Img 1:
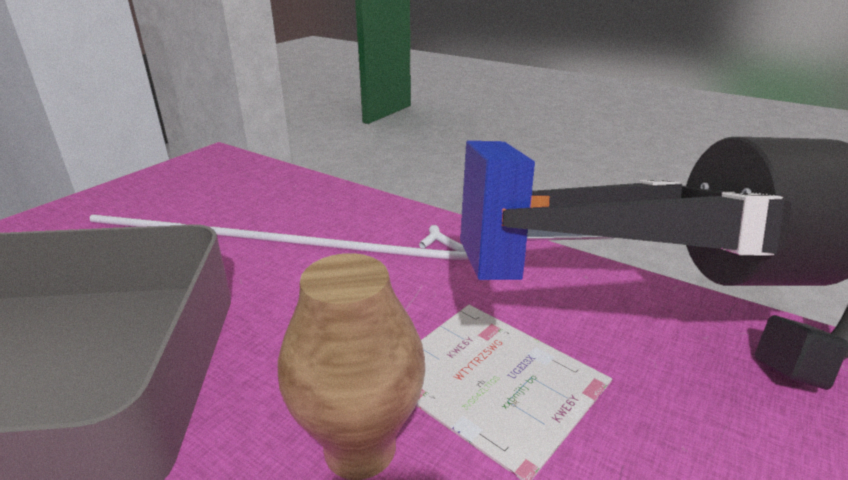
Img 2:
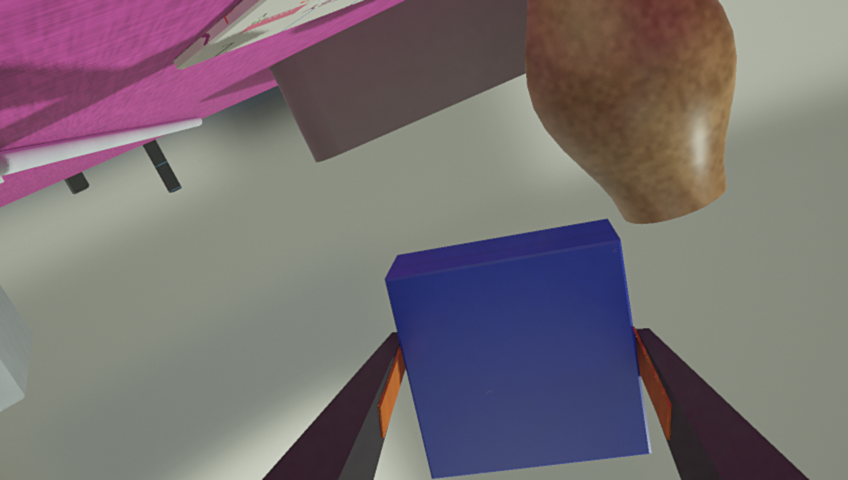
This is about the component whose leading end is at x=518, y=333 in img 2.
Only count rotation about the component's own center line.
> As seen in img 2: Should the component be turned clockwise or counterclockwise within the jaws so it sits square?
clockwise
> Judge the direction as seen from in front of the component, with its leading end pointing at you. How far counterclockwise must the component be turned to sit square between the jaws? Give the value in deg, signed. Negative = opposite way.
8
